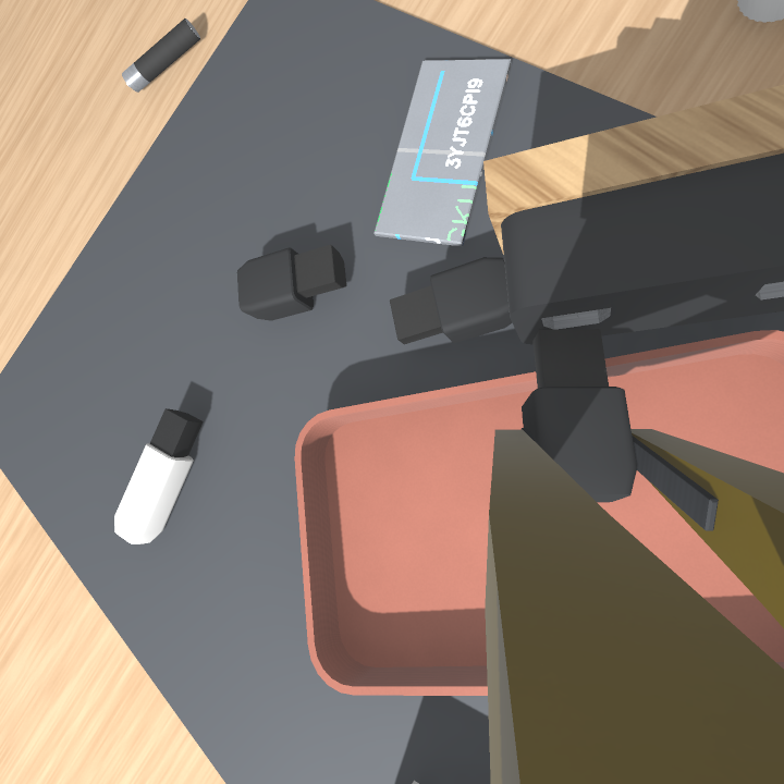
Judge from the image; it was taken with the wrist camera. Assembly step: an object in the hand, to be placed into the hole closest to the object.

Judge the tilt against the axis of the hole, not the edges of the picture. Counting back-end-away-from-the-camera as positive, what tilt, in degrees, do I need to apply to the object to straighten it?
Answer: 9.2 degrees
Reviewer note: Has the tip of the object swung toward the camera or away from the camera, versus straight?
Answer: The tip has swung 9.2° away from the camera.
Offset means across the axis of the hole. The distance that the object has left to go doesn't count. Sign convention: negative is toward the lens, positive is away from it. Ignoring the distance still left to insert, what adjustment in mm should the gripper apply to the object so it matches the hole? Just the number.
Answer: -4
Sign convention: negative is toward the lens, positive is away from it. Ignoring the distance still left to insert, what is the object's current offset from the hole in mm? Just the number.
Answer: 4
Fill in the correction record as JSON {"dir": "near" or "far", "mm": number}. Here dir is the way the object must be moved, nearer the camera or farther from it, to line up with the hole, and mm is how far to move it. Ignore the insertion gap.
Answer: {"dir": "near", "mm": 4}
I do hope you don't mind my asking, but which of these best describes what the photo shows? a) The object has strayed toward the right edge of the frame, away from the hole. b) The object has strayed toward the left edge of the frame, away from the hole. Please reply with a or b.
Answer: b
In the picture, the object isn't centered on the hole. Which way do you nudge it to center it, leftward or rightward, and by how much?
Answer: Rightward, 4 mm
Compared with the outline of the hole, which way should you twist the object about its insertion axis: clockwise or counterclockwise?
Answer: Twist it counterclockwise.
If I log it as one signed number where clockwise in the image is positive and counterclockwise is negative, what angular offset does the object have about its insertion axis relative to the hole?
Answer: 19.8°
